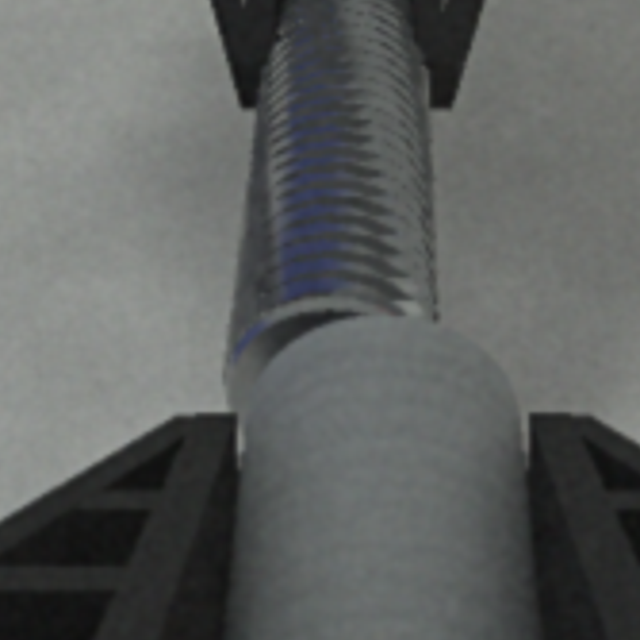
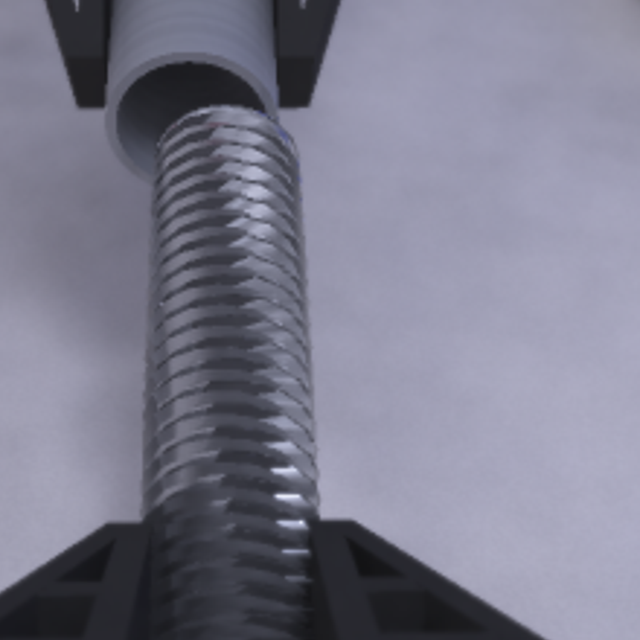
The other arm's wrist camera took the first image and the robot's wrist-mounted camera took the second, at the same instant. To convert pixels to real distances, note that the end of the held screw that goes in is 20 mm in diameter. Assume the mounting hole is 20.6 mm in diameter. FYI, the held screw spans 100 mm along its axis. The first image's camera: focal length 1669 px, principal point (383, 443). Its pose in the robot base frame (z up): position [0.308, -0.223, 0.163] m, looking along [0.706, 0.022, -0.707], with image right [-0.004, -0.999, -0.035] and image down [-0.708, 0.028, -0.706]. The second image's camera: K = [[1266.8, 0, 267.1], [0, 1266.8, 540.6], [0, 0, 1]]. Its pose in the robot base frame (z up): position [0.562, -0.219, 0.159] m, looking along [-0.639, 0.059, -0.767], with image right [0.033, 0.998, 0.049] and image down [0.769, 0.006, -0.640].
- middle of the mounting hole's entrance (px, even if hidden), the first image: (383, 429)
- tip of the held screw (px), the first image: (332, 394)
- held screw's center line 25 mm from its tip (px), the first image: (338, 245)
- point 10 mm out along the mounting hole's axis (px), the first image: (383, 361)
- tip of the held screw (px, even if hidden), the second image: (226, 162)
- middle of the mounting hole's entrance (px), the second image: (192, 127)
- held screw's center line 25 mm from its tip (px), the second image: (227, 300)
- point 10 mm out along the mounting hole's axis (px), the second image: (191, 177)
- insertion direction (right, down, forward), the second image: [-0.03, -0.84, 0.54]
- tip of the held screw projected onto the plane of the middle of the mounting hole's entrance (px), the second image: (225, 132)
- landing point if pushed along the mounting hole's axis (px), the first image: (330, 437)

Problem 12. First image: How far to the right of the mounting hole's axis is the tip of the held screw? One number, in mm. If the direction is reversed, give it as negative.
-4.5

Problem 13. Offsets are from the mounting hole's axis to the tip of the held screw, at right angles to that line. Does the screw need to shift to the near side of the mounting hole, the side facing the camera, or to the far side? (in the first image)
near

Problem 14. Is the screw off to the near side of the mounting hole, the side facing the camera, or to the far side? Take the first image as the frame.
far
